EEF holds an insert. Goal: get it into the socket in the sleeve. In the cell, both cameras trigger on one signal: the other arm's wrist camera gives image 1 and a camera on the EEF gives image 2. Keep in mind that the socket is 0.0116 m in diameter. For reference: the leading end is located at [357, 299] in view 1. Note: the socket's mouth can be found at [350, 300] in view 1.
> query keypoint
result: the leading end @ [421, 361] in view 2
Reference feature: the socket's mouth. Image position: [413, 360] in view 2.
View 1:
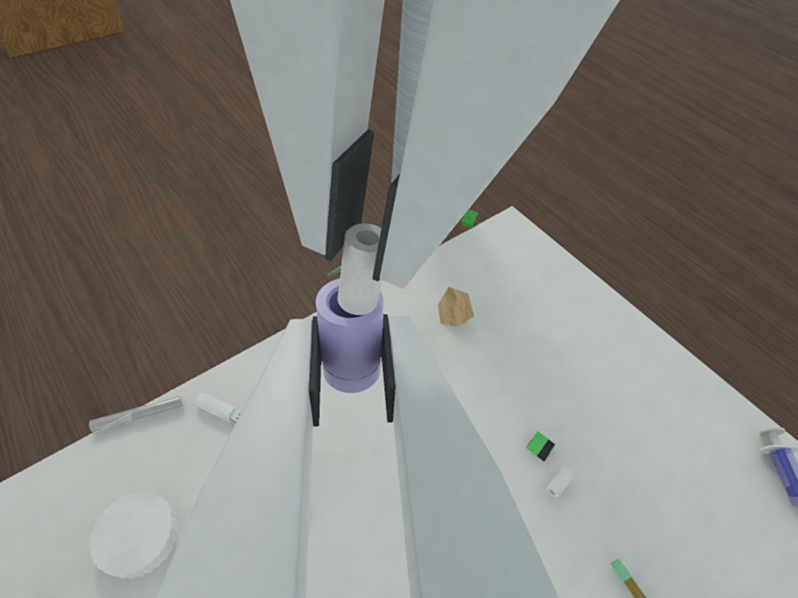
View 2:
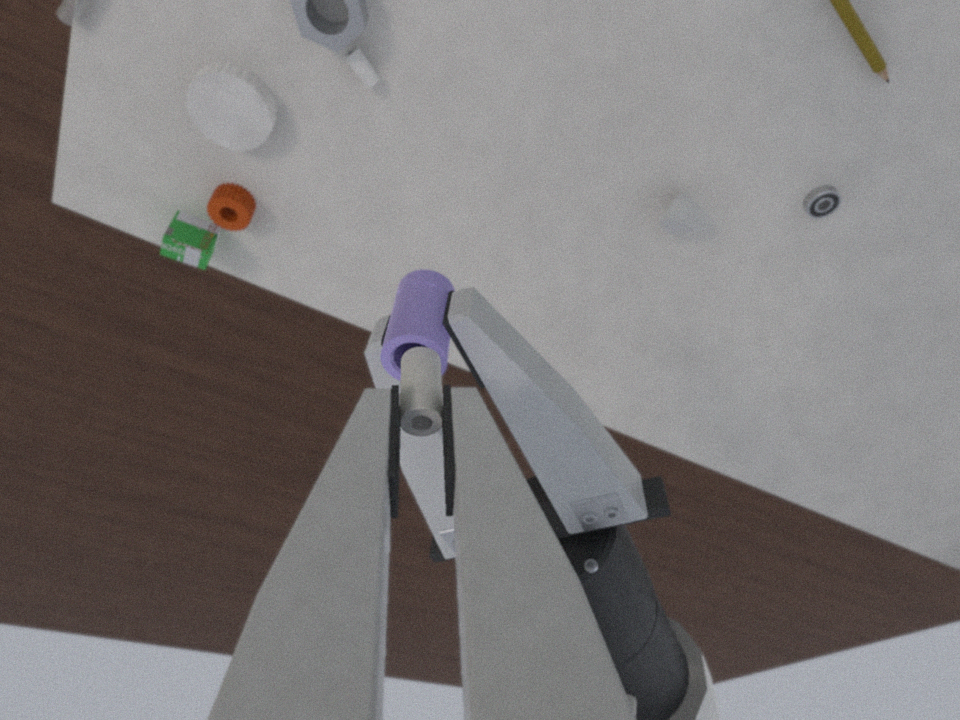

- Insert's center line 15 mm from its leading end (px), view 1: [364, 260]
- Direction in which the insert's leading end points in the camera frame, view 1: [-0.17, 0.65, 0.74]
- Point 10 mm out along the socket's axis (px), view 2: [408, 386]
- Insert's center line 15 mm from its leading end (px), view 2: [421, 401]
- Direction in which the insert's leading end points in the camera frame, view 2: [-0.08, -0.67, 0.74]
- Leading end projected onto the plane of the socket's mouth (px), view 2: [421, 359]
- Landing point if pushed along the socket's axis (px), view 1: [357, 301]

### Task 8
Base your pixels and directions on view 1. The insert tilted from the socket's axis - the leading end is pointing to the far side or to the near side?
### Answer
Far side

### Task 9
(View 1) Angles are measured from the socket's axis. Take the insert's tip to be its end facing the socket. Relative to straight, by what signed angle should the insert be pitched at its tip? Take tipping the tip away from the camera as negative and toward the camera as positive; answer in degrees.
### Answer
+3.2°

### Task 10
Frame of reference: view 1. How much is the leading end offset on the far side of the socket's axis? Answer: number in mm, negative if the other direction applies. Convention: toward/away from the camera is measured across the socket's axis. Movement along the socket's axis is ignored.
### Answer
0

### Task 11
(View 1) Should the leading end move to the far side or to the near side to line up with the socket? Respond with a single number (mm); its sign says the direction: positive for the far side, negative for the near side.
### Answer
0

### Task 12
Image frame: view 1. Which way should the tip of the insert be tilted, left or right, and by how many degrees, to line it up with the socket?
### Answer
Right, 6.3 degrees

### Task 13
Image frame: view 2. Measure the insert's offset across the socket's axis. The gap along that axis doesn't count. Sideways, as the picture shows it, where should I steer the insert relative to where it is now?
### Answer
Further left

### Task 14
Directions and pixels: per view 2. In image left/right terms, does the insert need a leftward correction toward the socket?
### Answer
Yes
